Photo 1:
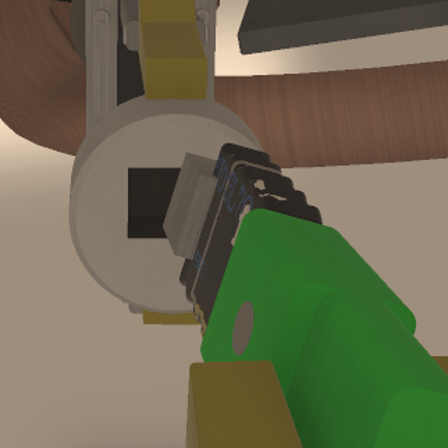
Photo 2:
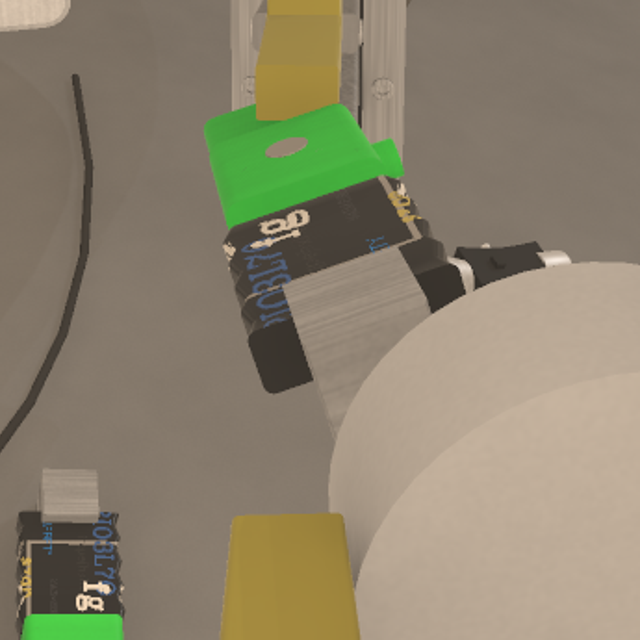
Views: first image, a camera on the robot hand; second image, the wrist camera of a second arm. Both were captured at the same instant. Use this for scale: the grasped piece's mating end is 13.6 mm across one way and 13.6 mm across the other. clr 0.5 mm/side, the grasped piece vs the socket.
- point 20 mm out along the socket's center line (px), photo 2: [482, 329]

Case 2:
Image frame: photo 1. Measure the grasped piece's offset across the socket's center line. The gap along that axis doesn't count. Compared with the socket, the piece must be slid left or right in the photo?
Left
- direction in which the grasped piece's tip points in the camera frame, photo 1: [-0.03, -0.16, 0.99]
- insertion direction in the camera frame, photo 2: [0.06, 0.35, -0.94]
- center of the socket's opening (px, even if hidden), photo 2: [531, 449]

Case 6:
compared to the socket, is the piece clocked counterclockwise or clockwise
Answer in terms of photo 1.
clockwise
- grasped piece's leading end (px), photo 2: [383, 378]
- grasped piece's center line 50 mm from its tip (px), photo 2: [305, 202]
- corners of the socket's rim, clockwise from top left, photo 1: [127, 167], [204, 167], [202, 238], [127, 238]

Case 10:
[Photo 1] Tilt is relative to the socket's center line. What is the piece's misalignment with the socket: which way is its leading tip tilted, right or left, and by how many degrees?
Left, 5 degrees

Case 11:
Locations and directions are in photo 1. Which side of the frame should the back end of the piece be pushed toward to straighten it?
Left
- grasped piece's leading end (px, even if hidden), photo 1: [211, 198]
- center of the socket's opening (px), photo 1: [165, 203]

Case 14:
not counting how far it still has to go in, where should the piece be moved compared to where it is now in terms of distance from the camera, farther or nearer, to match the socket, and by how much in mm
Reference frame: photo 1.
farther, 8.0 mm

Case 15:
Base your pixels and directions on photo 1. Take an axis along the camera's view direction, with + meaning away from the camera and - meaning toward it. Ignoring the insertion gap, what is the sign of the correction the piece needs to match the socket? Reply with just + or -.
+
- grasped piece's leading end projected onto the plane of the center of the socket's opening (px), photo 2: [417, 514]

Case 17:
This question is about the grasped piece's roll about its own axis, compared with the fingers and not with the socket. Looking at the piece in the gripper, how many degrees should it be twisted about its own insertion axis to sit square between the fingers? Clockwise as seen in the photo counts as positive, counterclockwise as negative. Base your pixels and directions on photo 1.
-17°

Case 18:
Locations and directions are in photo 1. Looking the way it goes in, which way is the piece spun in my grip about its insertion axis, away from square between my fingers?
Clockwise
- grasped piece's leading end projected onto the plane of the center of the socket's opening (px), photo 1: [199, 156]

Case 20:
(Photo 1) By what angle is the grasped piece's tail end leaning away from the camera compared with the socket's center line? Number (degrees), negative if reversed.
-3

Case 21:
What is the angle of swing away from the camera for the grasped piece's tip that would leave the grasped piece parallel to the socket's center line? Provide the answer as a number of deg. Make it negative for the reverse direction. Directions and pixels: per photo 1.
-3
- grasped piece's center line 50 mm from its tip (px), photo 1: [288, 325]

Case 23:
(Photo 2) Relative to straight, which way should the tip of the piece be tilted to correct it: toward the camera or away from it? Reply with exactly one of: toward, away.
away

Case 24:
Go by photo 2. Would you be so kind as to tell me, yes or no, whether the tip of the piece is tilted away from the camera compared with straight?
No
